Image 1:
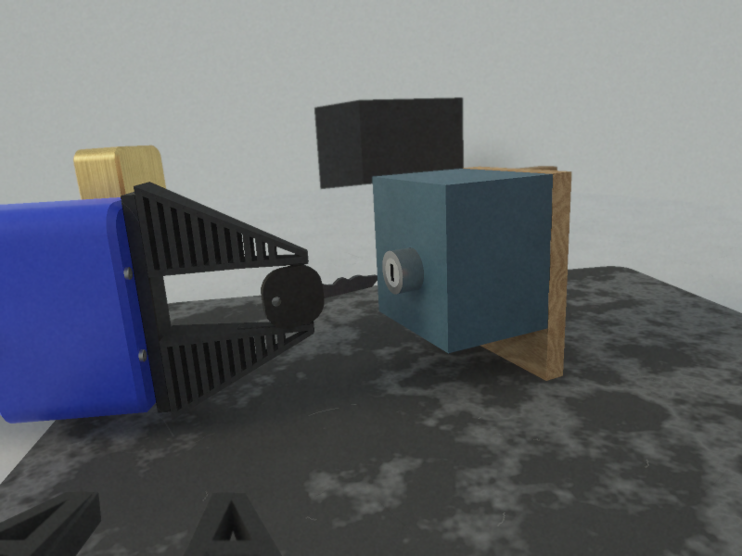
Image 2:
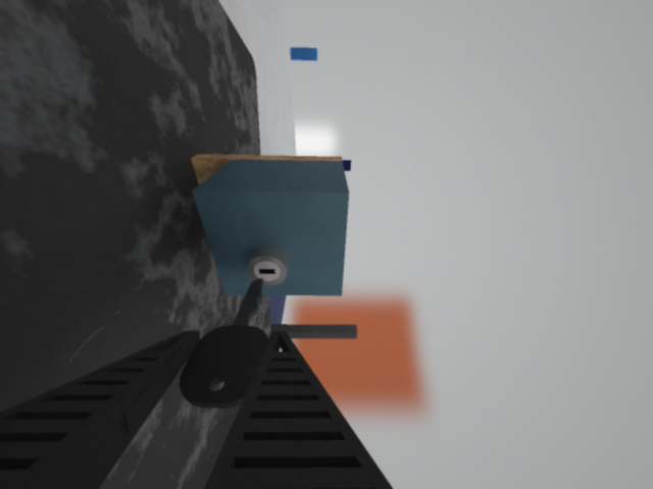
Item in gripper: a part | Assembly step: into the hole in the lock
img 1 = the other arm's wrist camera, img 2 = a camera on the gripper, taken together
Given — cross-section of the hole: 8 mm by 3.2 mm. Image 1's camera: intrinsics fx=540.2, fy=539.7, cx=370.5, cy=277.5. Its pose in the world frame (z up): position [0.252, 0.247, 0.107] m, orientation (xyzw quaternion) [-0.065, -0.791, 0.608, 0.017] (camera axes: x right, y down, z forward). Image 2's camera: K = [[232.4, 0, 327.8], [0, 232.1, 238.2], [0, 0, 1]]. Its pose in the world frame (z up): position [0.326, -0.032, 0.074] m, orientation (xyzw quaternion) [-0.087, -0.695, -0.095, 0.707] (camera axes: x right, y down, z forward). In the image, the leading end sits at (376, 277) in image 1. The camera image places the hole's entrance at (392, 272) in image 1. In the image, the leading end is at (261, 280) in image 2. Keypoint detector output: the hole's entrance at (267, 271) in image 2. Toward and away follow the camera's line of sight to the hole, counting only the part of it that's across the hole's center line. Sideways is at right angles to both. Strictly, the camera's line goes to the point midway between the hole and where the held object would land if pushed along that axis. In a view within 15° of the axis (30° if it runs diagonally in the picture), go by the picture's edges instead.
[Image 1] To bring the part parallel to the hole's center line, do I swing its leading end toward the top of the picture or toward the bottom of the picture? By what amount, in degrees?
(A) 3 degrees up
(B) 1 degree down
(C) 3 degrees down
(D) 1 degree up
C
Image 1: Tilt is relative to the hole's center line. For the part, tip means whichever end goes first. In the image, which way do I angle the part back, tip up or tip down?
Tip down
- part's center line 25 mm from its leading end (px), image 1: (324, 289)
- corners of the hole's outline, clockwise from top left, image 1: (390, 263), (393, 264), (394, 281), (390, 280)
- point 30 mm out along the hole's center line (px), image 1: (329, 283)
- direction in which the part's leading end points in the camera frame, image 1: [0.89, -0.21, 0.40]
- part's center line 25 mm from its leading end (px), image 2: (242, 325)
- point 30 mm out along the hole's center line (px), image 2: (251, 321)
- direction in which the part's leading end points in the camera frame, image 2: [0.04, -0.55, 0.83]
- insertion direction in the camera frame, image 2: [-0.01, -0.54, 0.84]
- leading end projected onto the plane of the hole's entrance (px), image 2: (264, 269)
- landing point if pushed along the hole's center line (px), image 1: (391, 274)
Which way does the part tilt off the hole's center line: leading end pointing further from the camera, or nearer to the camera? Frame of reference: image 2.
nearer
